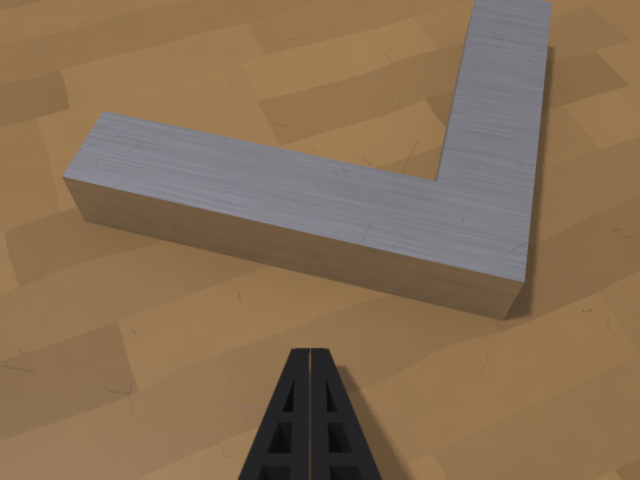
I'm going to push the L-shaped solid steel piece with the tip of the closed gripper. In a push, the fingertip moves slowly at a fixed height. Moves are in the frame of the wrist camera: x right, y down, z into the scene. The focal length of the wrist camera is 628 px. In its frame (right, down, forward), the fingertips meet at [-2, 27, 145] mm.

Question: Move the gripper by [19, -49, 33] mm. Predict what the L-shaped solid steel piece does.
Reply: It slides along with almost no turn.
